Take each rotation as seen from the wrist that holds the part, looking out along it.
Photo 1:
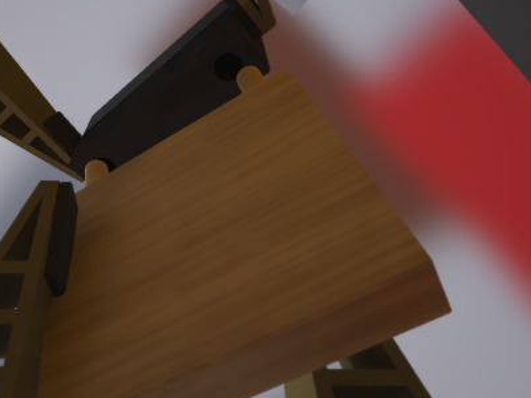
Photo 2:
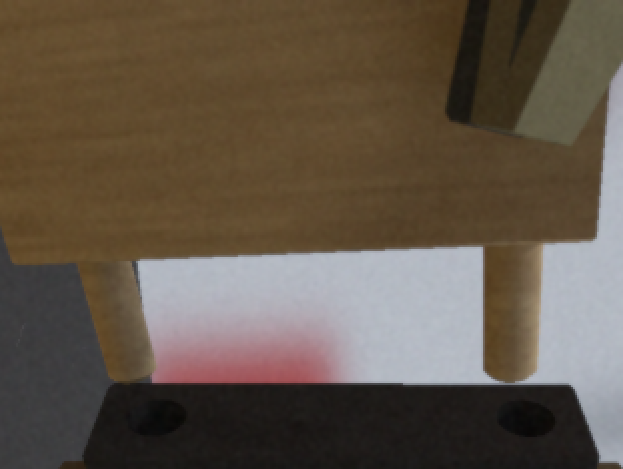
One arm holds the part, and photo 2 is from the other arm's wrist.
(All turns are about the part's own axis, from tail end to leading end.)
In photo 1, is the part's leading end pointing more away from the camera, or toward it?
away
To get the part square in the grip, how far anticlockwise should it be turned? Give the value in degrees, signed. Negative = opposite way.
-32
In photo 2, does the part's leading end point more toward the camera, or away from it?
away
